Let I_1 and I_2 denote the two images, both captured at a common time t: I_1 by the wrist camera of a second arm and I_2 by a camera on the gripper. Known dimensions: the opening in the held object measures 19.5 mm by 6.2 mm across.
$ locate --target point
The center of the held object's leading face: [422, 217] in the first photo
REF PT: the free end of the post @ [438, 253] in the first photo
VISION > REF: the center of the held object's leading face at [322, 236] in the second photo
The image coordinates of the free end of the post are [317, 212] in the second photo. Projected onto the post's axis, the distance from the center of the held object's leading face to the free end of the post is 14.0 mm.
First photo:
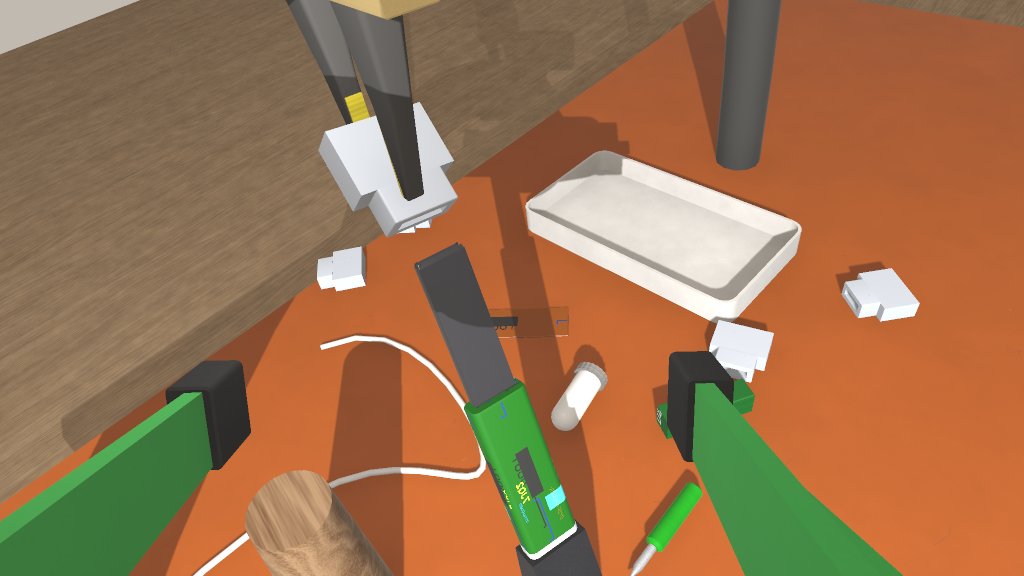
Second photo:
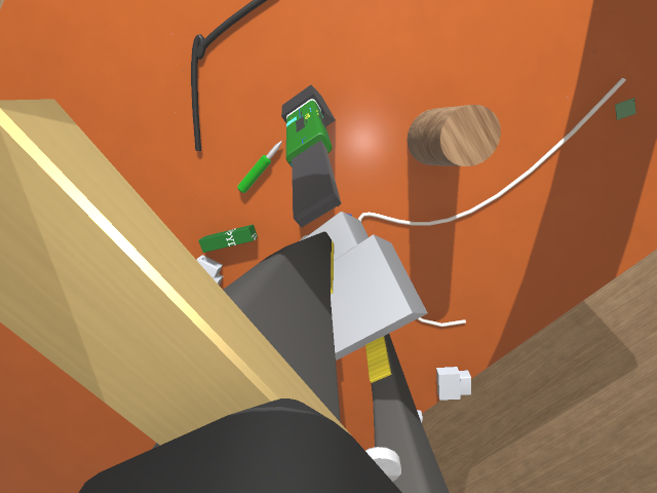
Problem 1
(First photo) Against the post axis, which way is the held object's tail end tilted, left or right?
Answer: left
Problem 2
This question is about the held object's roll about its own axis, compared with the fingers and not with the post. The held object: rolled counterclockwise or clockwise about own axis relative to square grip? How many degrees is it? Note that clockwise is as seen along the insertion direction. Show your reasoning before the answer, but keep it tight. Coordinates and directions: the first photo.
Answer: Across its leading end, its midline runs from [391, 231] to [453, 205]
Square in the fingers, that would run from [389, 233] to [455, 202]
So it's rolled about 12° counterclockwise
Answer: 12° counterclockwise
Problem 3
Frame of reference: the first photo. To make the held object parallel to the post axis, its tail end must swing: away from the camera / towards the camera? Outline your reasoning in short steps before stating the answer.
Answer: If it were straight, the held object would be seen about 75° from end-on
It's seen about 103° from end-on
Its tail end leans 103 - 75 = 28° away from the camera, so its leading end points towards the camera
Answer: towards
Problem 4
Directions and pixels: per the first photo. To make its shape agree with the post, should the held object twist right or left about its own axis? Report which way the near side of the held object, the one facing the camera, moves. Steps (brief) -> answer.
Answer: Across its leading end, its midline runs from [391, 231] to [453, 205]
Matched to the post, that would run from [389, 233] to [454, 202]
So it's rolled about 11° right
Answer: left
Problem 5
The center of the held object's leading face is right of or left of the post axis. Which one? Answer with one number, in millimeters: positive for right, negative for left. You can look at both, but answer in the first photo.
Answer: -0.3
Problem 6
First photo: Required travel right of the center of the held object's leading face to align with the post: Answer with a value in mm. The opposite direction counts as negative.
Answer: +0.3
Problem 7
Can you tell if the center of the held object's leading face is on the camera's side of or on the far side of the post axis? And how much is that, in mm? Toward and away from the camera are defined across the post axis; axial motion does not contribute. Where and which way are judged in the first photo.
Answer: 2.1 mm to the far side
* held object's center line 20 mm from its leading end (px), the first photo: [395, 170]
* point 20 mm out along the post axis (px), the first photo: [418, 203]
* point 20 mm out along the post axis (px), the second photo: [321, 242]
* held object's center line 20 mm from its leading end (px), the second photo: [343, 286]
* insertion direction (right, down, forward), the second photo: [-0.12, -0.59, 0.80]
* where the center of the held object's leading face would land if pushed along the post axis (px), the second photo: [319, 216]
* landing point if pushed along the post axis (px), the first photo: [436, 252]
